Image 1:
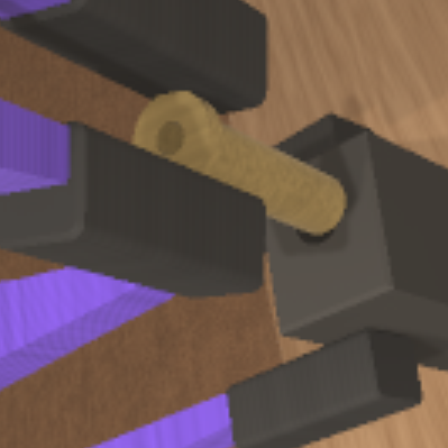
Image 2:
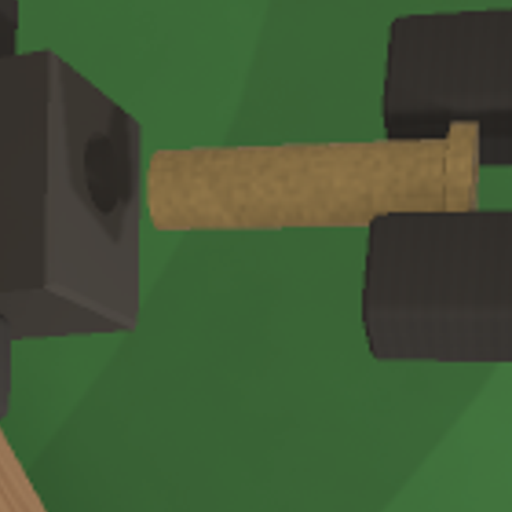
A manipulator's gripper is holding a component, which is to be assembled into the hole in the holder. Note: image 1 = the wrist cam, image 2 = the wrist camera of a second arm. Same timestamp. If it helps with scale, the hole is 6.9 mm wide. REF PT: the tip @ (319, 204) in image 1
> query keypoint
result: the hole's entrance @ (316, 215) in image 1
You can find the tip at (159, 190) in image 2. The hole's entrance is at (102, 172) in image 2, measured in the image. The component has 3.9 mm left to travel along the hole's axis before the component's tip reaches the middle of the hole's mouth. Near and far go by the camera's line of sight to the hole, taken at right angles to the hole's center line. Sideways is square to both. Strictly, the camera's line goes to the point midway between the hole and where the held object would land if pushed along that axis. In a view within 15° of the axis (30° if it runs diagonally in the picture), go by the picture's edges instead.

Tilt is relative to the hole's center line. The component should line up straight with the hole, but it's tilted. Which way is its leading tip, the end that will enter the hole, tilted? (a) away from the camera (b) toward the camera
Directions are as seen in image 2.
b

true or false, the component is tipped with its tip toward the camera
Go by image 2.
true

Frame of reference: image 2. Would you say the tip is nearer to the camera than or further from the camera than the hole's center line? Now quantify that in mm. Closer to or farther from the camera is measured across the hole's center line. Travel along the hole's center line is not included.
2.9 mm further

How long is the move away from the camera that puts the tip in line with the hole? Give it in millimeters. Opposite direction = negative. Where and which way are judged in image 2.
-2.9

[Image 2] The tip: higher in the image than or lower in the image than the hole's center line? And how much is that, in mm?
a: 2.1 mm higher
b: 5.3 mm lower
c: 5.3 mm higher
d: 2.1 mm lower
d

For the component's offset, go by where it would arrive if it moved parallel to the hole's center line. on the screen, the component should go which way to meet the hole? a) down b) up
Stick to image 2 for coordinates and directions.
b

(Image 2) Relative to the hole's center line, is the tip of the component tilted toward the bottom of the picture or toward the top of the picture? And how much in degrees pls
5° up

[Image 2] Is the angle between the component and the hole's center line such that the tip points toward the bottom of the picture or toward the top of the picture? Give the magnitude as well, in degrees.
5° up
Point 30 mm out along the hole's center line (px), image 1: (122, 146)
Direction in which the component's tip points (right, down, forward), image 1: [0.48, 0.02, 0.87]
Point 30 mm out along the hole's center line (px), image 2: (452, 124)
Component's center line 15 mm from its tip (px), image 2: (329, 185)
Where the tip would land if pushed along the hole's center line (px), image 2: (119, 195)
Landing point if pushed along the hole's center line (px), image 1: (340, 212)
